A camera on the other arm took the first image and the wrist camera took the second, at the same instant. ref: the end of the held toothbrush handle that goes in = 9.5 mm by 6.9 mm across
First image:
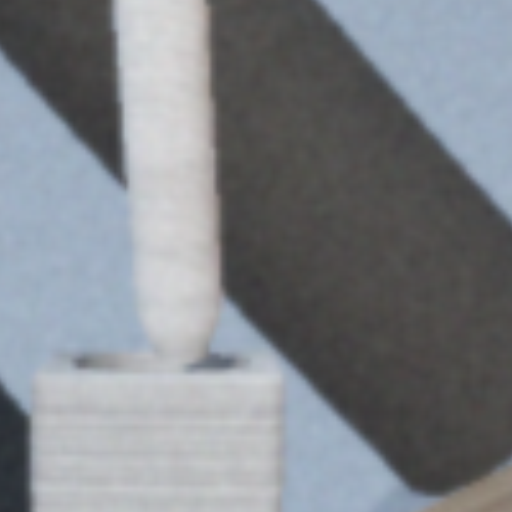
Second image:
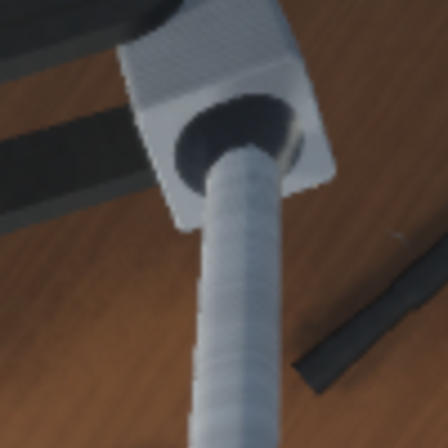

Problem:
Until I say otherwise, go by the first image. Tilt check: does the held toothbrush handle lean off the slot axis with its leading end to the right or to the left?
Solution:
right

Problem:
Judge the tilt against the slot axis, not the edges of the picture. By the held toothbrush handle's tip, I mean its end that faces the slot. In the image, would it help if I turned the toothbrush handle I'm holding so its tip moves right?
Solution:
No

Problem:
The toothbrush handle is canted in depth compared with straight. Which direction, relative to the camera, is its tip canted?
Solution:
Away from the camera

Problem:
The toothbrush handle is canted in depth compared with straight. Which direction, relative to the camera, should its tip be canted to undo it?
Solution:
Toward the camera

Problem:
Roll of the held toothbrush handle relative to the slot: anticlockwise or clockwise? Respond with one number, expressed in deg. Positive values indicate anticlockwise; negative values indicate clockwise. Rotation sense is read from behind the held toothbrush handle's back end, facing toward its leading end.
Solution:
0.0

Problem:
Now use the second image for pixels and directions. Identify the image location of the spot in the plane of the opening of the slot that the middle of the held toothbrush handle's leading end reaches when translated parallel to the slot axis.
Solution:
(243, 158)

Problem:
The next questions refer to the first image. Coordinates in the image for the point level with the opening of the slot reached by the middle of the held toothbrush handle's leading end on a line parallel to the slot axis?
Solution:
(182, 362)

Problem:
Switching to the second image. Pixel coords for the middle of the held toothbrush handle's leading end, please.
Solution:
(244, 161)

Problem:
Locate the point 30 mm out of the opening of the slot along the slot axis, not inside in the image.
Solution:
(288, 286)

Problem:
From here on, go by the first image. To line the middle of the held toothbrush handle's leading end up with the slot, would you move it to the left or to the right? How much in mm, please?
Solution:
left, 1.8 mm

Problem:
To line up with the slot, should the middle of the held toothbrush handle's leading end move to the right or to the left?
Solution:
left

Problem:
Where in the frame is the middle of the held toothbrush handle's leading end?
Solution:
(182, 353)

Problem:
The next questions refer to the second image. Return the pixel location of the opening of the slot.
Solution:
(239, 147)

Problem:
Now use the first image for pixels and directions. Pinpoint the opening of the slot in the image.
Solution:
(160, 362)

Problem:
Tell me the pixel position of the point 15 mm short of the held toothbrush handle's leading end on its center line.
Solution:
(171, 172)
